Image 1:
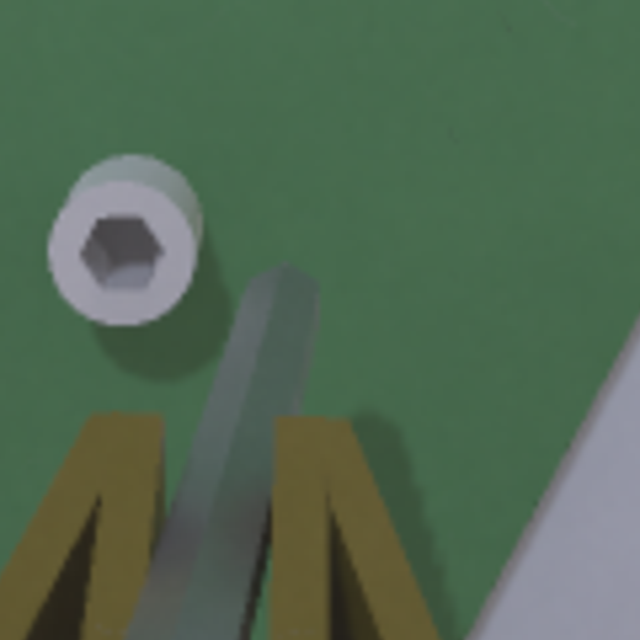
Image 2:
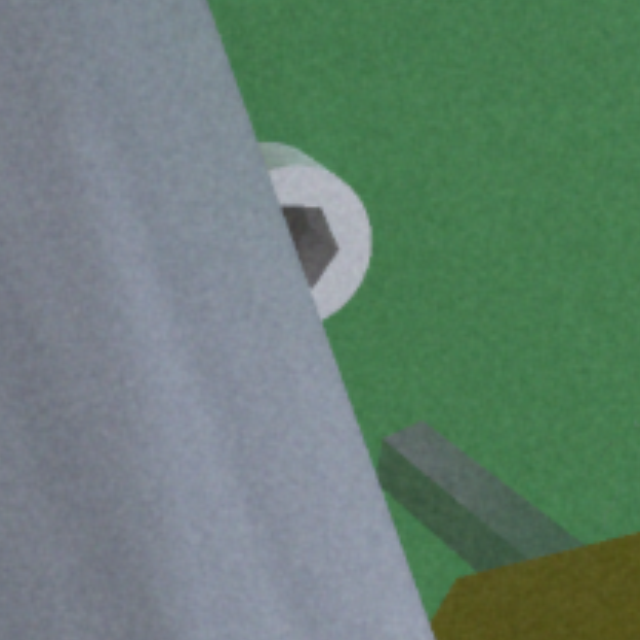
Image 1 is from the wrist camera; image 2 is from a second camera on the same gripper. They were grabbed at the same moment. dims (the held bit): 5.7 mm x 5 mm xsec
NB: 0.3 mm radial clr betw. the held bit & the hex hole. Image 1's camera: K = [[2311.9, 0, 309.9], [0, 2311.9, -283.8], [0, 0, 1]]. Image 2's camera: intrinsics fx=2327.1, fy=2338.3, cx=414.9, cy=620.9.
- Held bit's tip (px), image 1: [284, 300]
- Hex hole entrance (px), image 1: [121, 253]
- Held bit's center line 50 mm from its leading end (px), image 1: [199, 602]
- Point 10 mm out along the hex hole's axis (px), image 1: [106, 294]
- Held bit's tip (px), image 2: [412, 462]
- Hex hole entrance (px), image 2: [293, 247]
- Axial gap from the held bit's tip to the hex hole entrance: 11.4 mm
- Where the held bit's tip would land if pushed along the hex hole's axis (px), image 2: [359, 409]
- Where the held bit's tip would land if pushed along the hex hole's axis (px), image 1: [290, 252]
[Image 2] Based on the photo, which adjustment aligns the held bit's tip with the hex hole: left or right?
Left
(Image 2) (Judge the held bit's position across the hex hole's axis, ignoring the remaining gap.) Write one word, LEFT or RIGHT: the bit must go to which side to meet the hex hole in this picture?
LEFT
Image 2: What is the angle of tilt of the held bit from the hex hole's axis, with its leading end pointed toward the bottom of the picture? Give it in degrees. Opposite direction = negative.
3
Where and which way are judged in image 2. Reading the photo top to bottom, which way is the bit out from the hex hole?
Toward the bottom
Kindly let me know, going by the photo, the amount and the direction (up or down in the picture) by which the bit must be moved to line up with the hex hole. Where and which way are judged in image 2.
Up, 11.6 mm
